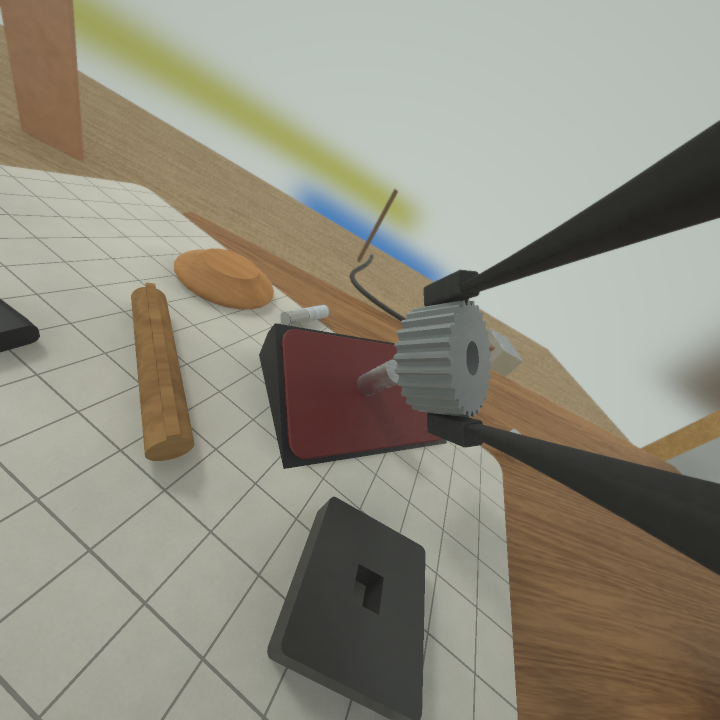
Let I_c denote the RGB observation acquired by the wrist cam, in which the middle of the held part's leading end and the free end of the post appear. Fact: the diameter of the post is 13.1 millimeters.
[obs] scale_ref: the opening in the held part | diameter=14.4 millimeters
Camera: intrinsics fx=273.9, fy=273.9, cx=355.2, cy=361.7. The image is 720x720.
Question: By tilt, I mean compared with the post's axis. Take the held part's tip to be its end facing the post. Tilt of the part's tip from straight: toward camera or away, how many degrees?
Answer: Toward, 4°
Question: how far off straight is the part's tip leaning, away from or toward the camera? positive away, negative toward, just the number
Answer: -4°
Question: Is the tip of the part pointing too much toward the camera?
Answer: Yes
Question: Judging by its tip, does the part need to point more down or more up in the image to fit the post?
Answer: down
